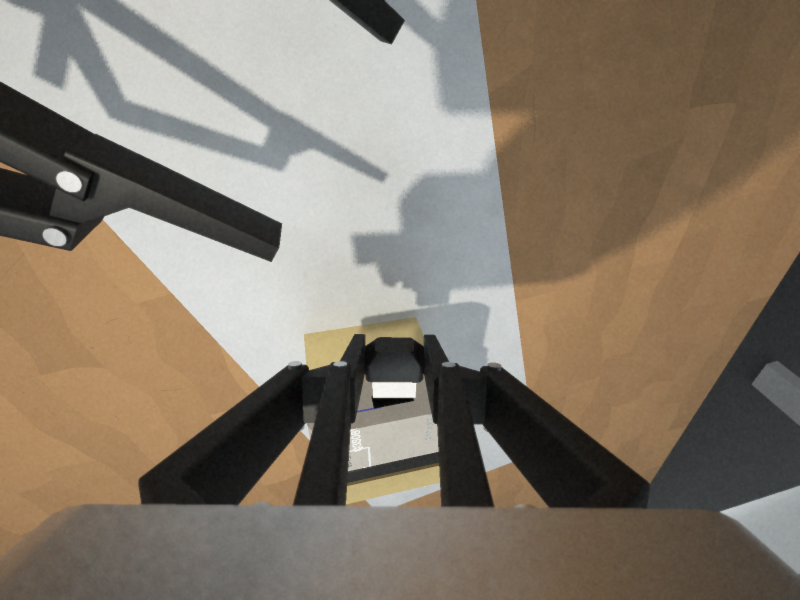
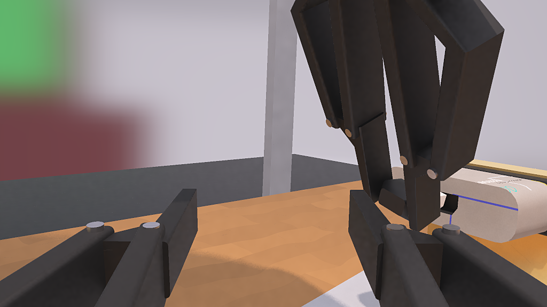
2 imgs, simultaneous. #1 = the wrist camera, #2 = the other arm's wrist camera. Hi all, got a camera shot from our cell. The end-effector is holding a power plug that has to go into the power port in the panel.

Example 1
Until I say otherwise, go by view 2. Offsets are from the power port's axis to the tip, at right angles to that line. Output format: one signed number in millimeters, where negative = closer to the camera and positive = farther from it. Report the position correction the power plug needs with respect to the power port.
1.2

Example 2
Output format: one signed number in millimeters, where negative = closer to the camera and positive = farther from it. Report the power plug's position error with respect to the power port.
-1.2

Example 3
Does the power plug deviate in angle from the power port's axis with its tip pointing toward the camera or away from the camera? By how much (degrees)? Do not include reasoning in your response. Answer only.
0.0°

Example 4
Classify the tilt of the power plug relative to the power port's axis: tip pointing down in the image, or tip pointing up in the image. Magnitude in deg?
0.0°

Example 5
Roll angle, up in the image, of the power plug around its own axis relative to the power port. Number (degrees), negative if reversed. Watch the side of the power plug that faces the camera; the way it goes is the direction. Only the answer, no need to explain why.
-13.4

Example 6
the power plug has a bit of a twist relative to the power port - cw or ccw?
cw
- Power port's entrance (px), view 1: [391, 395]
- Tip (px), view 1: [394, 388]
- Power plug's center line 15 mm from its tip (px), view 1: [394, 367]
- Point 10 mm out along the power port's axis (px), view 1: [391, 382]
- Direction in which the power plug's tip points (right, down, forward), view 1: [0.00, 0.77, 0.64]
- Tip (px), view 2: [429, 196]
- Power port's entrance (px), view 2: [441, 202]
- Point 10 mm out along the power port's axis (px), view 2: [429, 204]
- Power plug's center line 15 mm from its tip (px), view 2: [410, 199]
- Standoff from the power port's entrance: 10.6 mm
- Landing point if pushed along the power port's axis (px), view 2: [441, 194]
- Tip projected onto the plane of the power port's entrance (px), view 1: [394, 402]

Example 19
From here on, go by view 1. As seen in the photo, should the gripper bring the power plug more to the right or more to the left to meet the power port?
It should bring it more to the left.

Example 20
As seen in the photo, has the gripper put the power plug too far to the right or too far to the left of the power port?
It has put it too far to the right.
